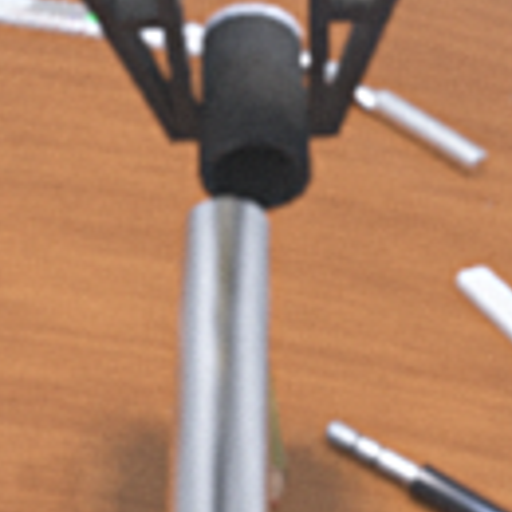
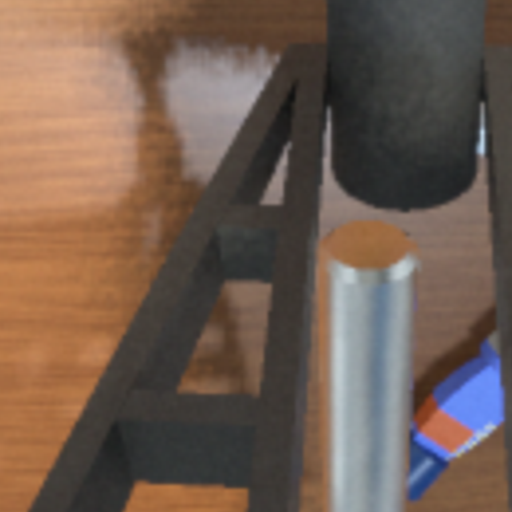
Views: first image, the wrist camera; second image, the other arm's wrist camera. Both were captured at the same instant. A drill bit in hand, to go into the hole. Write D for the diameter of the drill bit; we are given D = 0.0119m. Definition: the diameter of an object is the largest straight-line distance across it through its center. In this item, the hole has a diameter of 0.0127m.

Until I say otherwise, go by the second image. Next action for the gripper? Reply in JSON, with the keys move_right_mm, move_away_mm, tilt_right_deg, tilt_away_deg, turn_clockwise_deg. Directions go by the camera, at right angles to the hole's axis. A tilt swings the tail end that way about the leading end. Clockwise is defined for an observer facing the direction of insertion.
{"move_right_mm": 4.2, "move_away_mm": 0.7, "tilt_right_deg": 2, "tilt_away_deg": 1, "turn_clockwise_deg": 0}
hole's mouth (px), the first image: (255, 176)
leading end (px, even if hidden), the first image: (226, 223)
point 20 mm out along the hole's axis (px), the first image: (259, 276)
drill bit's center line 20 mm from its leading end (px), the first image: (223, 330)
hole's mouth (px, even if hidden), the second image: (404, 169)
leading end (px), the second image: (368, 244)
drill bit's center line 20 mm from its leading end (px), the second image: (366, 366)
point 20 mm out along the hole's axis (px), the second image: (404, 302)
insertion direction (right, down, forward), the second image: [0.02, -0.86, -0.51]
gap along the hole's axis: 10 mm
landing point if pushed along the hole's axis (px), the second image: (367, 173)
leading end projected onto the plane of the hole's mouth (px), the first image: (225, 174)
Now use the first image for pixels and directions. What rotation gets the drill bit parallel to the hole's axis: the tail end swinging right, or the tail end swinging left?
right
